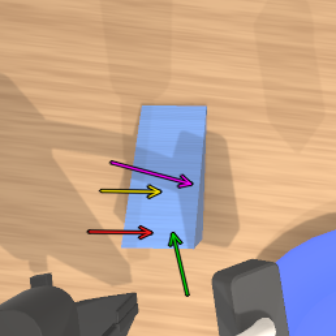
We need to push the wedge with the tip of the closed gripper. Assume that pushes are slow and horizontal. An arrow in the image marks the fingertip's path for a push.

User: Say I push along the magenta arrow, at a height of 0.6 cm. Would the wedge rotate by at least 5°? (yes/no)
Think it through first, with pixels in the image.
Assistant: The push goes from (111, 162) to (190, 183).
In the image, it goes mostly right.
The center of mass is at (167, 191).
The push's line passes above the center of mass.
Pushing right, above the center of mass, turns it clockwise.
Answer: yes
